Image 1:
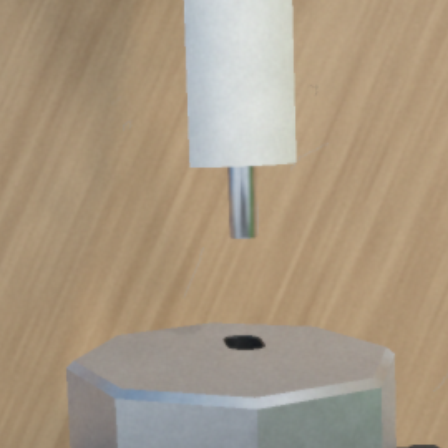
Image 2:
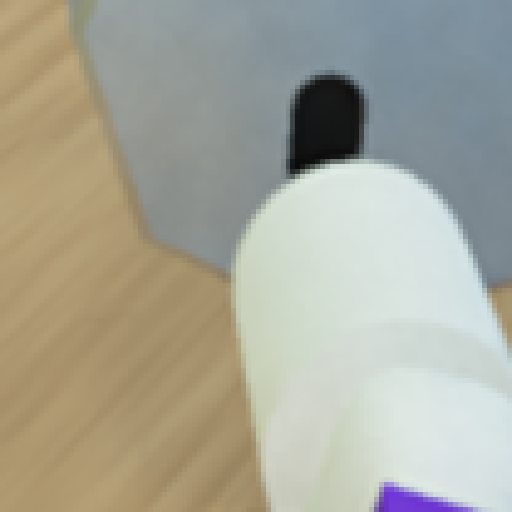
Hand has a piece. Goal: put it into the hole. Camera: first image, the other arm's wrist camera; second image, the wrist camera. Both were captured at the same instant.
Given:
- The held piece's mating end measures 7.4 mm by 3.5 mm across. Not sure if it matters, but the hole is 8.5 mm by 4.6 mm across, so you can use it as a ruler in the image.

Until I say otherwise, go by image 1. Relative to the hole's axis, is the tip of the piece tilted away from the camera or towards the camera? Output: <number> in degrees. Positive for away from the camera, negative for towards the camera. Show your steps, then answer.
Tip at (244, 236)
30 mm back along its center line: (237, 4)
If it were straight, that would be at (237, 3)
The difference has a component of 0.2 px away from the camera
At about 1.07 px/mm, that's 0.2 / 1.07 = 0.2 mm
Its tail end leans asin(0.2 / 30) = 0° that way
Final answer: 0

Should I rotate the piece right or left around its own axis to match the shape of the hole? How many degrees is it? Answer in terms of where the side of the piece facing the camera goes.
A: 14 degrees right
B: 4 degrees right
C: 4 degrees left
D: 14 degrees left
A

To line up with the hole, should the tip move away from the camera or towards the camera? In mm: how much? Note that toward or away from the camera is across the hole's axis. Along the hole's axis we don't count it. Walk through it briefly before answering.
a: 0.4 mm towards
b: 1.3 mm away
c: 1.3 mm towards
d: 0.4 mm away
Image 1: tip at (244, 236), hole at (243, 342)
Image 2: tip at (334, 225), hole at (326, 137)
Let g be the gap along the axis, d the offset away from image 1's camera, and s the offset to the right in image 1
s ≈ 0.5 mm
In image 1 it looks 13.9 mm out along the axis: 0.97 g + 0.22 d = 13.9
In image 2 it looks 5.3 mm out along the axis: 0.32 g + 0.82 d - 0.48 s = 5.3
Solving: g = 14.0 mm, d = 1.3 mm
Final answer: c

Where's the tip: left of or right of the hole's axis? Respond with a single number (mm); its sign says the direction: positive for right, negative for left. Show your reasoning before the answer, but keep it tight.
Tip at (244, 236), hole at (243, 342)
Gap along the axis ≈ 13.9 mm
Pushed straight in, it lands at (247, 339)
Its miss has a component of 4.1 px right
Scale that way ≈ 7.65 px/mm
Offset = 4.1 / 7.65 = 0.5 mm
Final answer: 0.5
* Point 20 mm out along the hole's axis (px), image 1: (239, 190)
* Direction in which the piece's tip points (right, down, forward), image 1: [0.05, 0.99, 0.10]
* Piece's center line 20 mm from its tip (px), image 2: (370, 351)
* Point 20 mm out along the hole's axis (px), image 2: (358, 240)
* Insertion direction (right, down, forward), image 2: [0.01, -0.22, 0.98]
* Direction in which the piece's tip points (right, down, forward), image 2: [0.01, -0.22, 0.98]
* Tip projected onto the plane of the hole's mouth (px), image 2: (313, 155)
